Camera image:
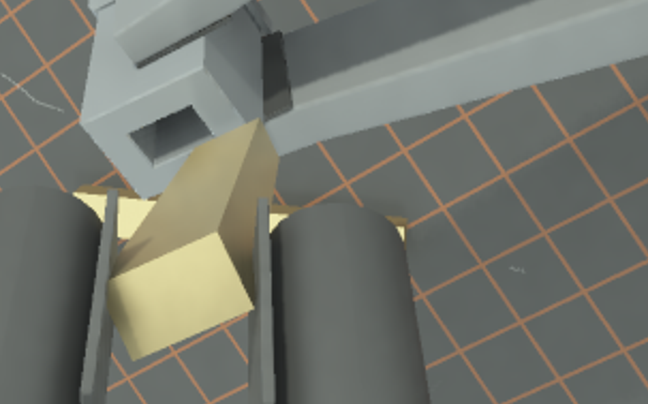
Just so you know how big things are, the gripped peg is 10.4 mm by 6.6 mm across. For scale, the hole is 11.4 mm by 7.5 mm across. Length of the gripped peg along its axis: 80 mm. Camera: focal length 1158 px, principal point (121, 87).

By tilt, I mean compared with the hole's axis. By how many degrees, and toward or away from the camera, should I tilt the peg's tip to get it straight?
32 degrees, toward the camera.
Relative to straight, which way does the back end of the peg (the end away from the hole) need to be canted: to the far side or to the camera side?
Far side
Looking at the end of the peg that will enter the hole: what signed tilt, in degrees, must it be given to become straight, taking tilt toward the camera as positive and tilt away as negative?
32°
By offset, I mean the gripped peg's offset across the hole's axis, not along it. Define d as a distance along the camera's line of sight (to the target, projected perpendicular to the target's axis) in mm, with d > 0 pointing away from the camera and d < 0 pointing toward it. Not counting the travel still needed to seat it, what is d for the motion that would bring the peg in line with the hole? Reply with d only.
4.9
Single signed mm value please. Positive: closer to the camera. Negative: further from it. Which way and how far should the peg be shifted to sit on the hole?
-4.9
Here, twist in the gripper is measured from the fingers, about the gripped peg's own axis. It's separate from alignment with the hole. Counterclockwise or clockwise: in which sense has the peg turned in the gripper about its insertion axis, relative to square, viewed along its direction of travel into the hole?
Counterclockwise
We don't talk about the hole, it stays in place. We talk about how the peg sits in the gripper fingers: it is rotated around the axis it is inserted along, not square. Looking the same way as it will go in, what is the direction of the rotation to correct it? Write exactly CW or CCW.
CW
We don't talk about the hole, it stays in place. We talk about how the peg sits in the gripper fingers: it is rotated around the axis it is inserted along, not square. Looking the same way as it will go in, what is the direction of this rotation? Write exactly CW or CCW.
CCW
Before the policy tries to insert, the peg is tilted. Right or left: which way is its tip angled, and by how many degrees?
Right, 5 degrees
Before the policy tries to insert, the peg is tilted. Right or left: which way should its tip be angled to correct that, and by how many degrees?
Left, 5 degrees
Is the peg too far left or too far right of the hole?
right
